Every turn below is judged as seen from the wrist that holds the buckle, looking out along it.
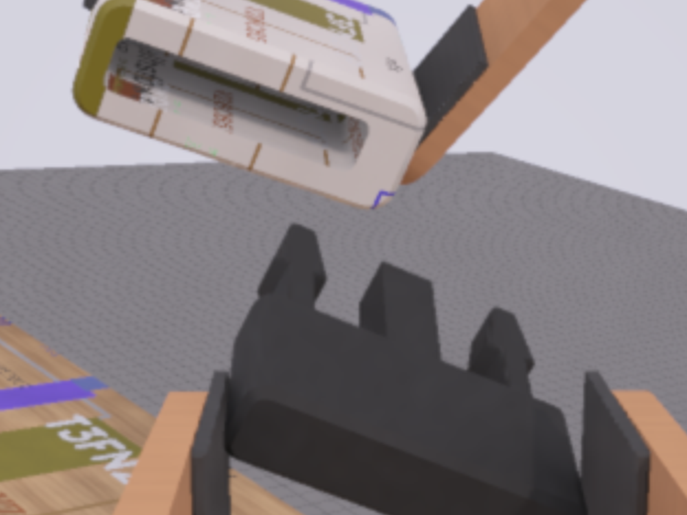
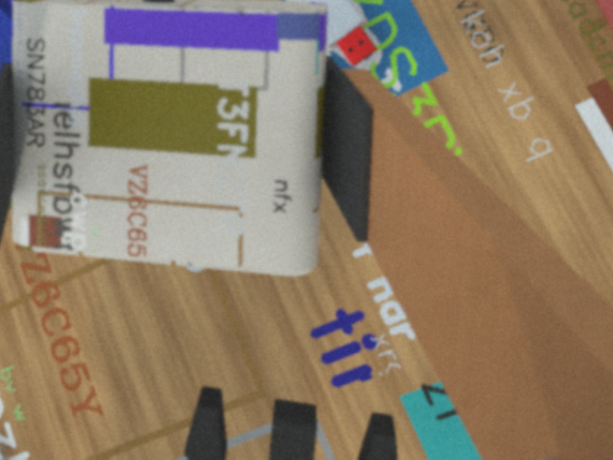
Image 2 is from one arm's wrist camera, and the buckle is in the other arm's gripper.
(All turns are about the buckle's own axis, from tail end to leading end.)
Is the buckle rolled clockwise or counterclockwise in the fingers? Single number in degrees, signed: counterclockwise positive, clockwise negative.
-25
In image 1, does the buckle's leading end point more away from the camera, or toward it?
Away
